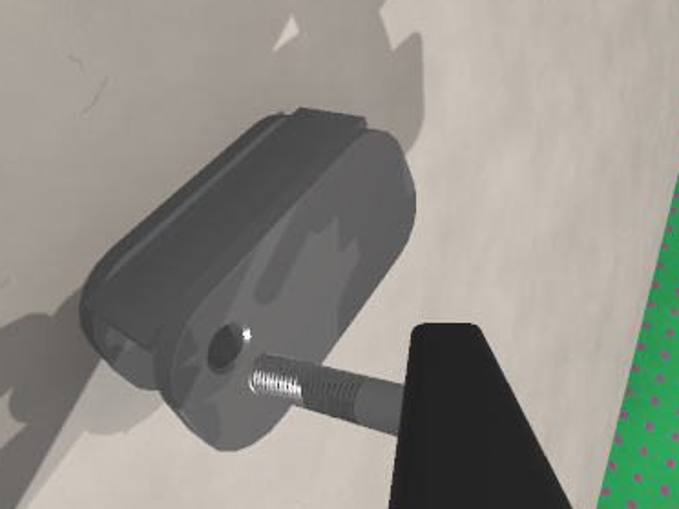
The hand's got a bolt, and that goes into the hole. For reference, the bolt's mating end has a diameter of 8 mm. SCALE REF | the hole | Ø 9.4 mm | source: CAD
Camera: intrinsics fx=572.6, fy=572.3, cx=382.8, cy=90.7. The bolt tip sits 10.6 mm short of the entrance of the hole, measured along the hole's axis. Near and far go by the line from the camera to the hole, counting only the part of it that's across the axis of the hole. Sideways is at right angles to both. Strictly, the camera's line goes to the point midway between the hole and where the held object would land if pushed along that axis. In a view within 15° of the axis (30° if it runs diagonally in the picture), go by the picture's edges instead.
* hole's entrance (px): (229, 347)
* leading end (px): (262, 373)
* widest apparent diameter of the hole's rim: 49 px
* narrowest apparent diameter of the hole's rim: 30 px
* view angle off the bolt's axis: 42°
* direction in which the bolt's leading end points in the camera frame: [-0.78, 0.13, 0.61]
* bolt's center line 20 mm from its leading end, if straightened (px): (334, 415)
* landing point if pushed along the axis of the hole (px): (230, 353)
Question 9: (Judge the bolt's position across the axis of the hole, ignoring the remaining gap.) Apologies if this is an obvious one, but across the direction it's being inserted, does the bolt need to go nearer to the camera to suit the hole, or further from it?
nearer
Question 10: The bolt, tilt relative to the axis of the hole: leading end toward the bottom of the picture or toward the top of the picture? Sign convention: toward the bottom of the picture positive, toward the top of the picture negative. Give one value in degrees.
+9
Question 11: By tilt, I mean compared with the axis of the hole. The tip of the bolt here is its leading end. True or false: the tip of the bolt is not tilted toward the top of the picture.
True
